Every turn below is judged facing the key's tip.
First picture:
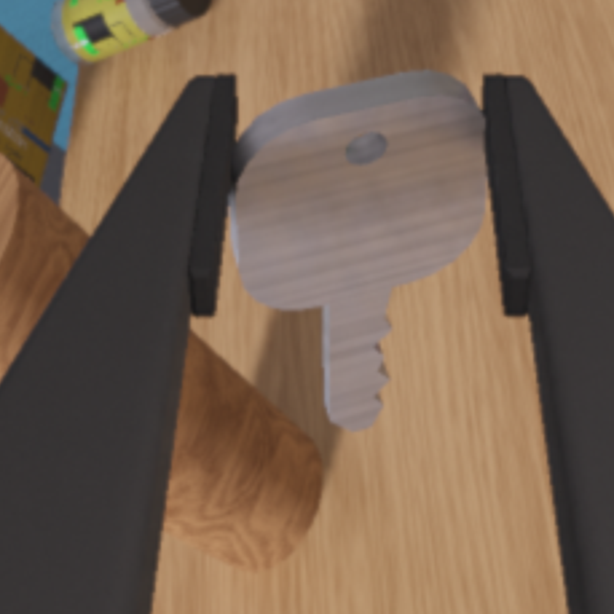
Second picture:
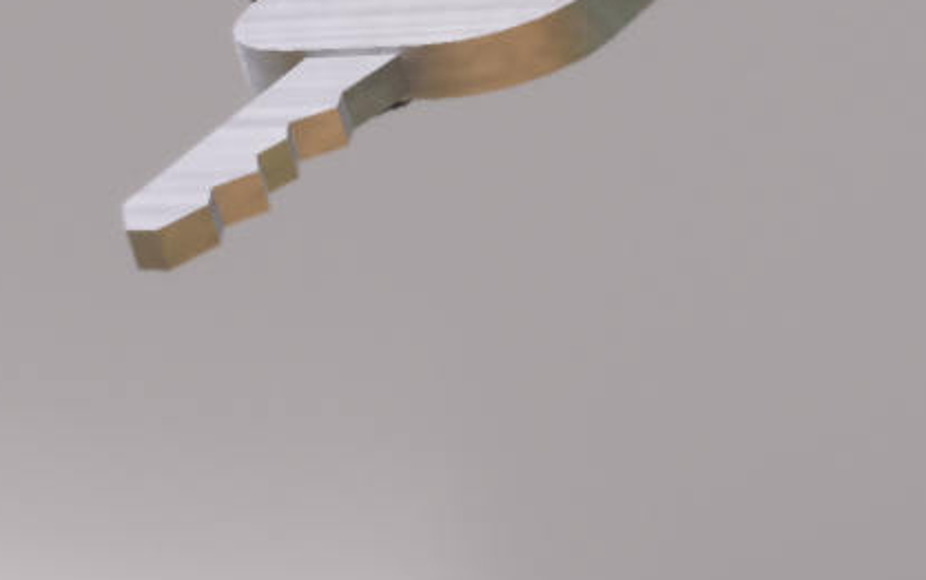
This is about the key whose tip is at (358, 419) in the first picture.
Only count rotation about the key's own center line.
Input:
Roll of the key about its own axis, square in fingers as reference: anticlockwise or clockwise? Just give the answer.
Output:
clockwise
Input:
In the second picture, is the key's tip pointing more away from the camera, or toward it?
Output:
toward
